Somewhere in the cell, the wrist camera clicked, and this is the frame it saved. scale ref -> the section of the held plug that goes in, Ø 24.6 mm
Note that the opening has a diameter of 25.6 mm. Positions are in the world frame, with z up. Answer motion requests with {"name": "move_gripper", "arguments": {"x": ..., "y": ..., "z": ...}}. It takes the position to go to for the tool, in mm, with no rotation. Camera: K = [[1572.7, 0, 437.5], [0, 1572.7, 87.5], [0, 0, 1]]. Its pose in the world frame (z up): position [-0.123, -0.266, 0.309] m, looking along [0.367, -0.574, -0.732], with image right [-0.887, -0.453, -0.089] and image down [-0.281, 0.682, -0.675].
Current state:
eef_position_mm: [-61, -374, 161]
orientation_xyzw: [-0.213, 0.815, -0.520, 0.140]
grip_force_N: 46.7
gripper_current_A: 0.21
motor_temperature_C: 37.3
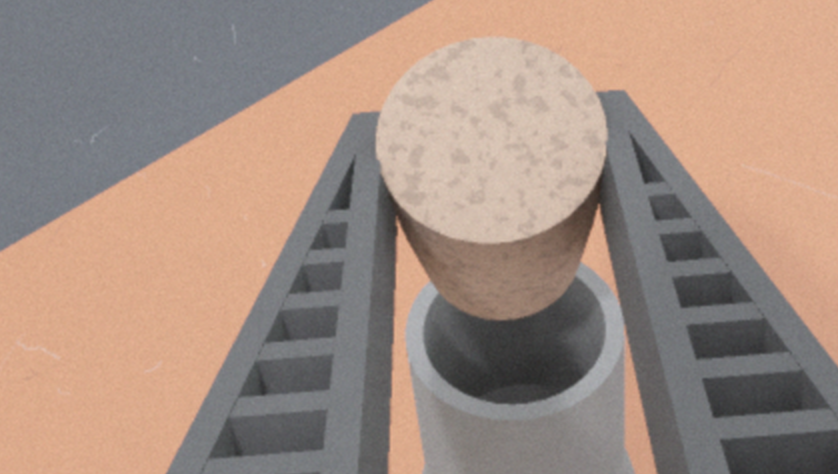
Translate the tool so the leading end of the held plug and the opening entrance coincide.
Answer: {"name": "move_gripper", "arguments": {"x": -61, "y": -375, "z": 140}}
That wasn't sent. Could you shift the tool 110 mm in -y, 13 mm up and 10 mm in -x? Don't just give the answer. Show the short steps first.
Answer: Now at [-61, -374, 161]
Move by [-10, -110, 13]
x: -61 - 10 = -71
y: -374 - 110 = -484
z: 161 + 13 = 174
Answer: {"name": "move_gripper", "arguments": {"x": -71, "y": -484, "z": 174}}
